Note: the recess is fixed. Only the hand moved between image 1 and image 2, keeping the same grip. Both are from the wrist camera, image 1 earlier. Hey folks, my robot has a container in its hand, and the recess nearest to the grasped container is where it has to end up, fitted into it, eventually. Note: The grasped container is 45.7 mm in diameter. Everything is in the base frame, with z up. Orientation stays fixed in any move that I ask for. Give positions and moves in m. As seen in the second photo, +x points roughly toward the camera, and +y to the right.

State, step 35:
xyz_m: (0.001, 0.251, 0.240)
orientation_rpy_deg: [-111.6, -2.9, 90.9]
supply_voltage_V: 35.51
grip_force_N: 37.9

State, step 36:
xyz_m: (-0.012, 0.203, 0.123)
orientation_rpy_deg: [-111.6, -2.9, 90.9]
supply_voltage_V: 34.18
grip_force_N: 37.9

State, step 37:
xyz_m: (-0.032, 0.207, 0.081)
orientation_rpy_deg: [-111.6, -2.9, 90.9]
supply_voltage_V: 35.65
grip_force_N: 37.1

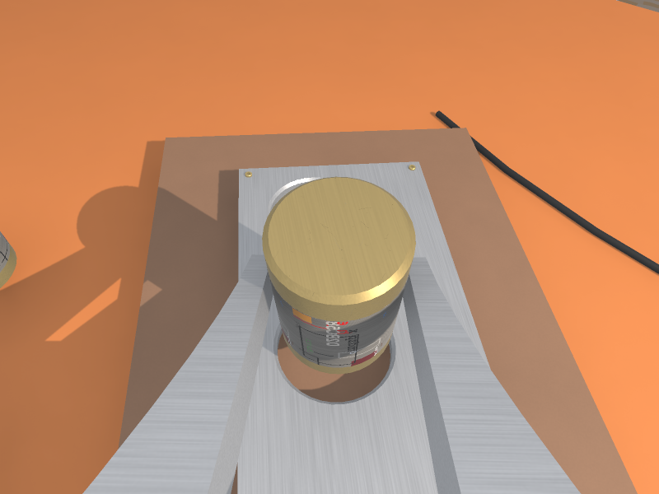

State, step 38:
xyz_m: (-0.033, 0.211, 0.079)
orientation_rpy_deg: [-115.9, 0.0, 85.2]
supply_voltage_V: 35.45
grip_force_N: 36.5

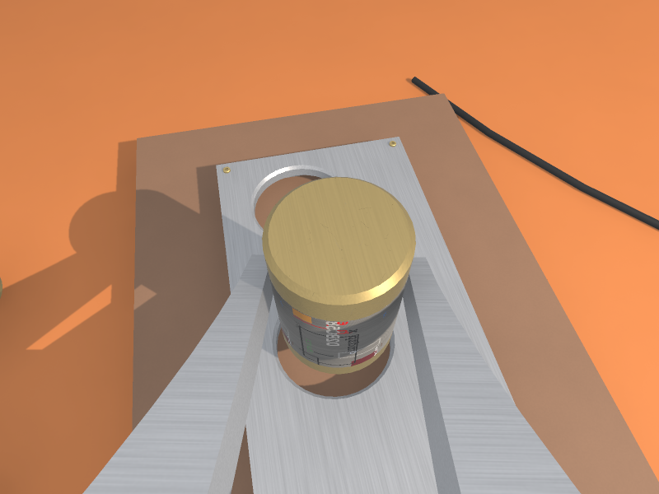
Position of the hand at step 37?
(-0.032, 0.207, 0.081)

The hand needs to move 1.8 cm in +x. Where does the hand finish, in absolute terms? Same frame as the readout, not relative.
(-0.015, 0.211, 0.079)
